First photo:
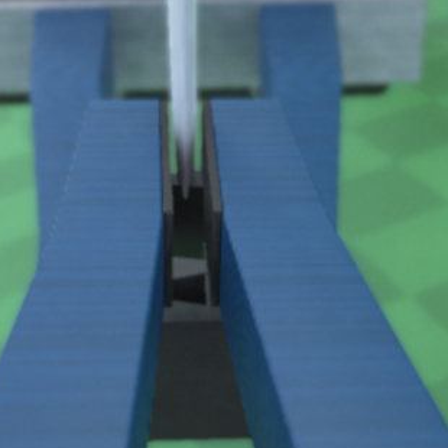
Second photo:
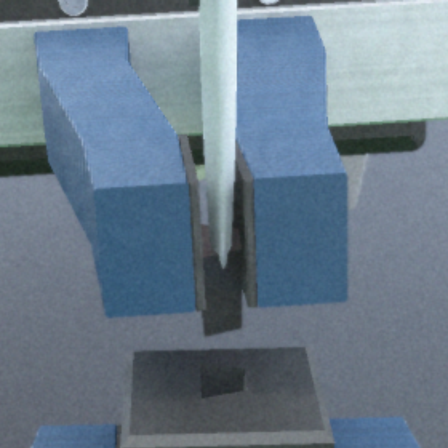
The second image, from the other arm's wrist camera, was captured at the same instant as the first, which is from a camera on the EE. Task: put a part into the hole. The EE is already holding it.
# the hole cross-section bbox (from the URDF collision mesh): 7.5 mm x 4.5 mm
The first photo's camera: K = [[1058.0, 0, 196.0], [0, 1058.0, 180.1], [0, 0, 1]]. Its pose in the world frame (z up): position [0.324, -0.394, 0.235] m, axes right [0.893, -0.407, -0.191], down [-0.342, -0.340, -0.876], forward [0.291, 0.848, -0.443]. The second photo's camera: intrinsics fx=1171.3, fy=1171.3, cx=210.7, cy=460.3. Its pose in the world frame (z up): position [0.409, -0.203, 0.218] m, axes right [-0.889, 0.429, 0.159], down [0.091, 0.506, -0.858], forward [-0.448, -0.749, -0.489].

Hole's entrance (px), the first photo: [187, 289]
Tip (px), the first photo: [186, 250]
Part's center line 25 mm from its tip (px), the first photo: [182, 32]
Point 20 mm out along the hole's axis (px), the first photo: [182, 132]
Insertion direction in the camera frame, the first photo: [0.02, 0.90, 0.43]
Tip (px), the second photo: [221, 318]
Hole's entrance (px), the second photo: [223, 379]
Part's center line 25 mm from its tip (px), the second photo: [218, 63]
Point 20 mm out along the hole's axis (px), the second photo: [222, 181]
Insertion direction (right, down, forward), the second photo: [0.01, 0.85, 0.52]
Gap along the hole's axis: 6 mm
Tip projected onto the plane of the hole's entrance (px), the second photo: [221, 373]
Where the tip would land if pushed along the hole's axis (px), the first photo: [188, 295]
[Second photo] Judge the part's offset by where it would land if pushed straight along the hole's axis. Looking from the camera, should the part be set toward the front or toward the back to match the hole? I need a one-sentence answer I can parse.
It should be set toward the front.
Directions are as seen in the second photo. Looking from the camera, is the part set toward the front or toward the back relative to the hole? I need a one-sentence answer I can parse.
It is set toward the back.
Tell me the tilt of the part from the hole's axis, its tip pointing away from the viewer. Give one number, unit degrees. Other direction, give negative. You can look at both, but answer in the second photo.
+7.6
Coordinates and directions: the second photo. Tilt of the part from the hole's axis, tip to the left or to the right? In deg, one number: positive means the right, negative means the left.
+0.2
